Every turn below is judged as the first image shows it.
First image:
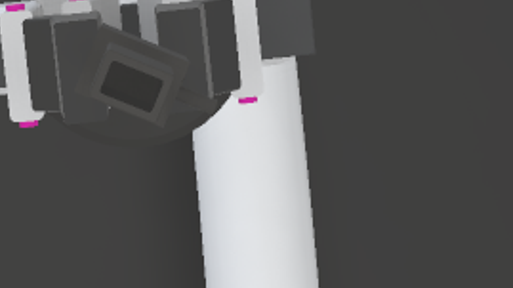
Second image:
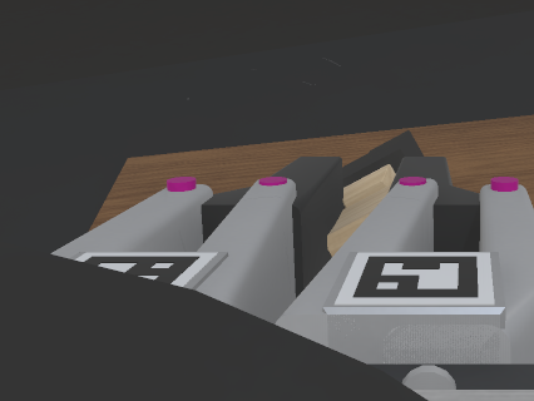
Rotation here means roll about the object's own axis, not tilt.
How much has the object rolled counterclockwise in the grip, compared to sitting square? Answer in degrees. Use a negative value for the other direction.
-28
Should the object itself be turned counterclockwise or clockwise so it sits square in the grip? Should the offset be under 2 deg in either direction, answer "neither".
Counterclockwise
